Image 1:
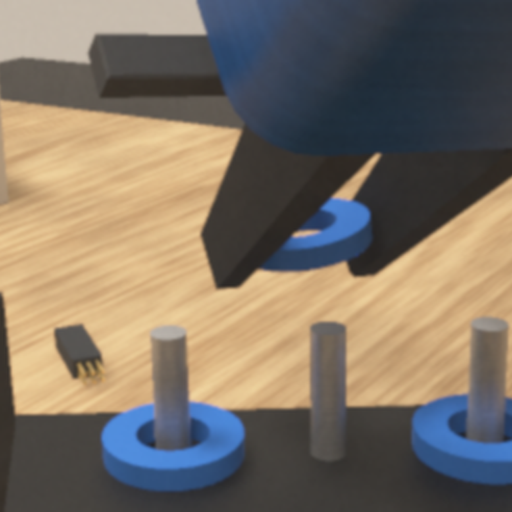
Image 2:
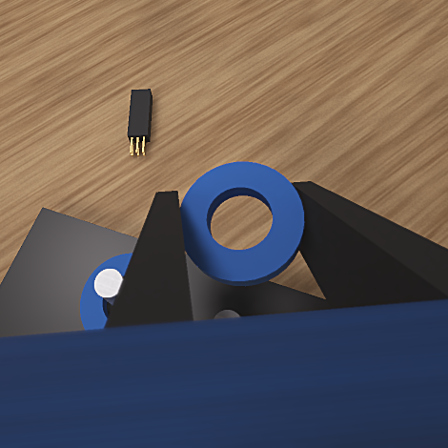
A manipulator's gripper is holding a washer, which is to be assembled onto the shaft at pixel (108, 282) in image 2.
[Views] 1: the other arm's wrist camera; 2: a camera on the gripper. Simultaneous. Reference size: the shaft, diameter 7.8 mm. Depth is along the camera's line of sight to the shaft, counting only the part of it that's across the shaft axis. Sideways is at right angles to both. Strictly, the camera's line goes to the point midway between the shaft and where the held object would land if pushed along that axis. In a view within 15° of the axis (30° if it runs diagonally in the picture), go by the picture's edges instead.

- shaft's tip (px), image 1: (168, 332)
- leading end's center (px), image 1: (304, 244)
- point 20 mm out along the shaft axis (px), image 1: (164, 242)
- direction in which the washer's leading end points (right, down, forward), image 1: [0.17, 0.93, 0.33]
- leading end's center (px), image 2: (241, 224)
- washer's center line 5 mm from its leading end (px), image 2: (239, 218)
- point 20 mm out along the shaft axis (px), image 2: (86, 262)
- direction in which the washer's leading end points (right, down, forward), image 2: [0.23, 0.46, 0.86]
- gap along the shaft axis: 10.9 mm
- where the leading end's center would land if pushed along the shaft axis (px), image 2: (241, 238)
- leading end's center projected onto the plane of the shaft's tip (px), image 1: (304, 289)
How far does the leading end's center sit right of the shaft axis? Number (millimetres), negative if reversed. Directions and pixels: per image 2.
38.0
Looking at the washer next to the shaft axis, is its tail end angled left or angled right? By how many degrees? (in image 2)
left, 7°
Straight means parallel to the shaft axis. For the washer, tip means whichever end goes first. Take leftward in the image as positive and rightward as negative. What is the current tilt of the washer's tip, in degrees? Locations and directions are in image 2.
-7°
